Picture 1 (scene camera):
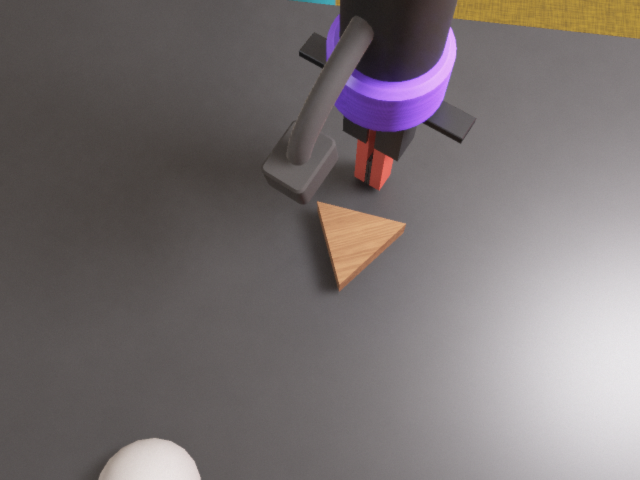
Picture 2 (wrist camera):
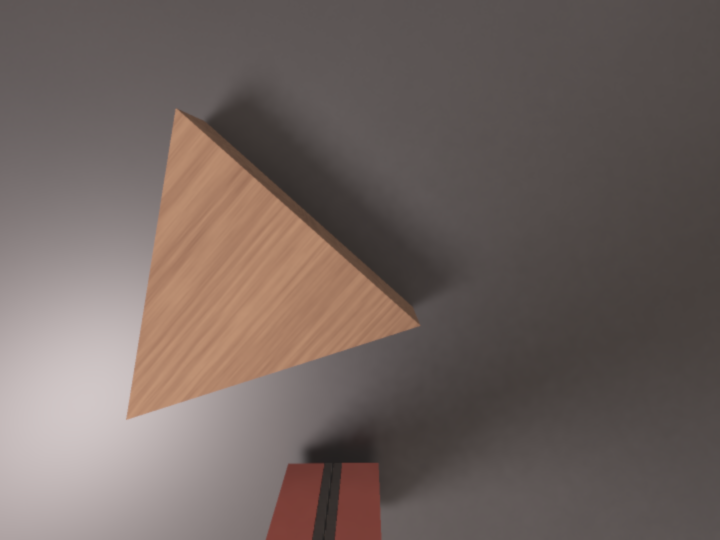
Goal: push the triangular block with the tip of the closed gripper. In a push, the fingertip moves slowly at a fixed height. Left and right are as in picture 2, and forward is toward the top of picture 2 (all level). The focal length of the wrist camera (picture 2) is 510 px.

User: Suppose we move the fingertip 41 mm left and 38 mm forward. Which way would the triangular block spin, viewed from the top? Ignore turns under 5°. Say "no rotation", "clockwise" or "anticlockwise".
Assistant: clockwise

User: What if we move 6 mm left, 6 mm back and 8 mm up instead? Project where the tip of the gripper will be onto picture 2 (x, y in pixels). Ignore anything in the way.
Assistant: (308, 532)

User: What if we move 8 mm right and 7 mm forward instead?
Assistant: (365, 469)
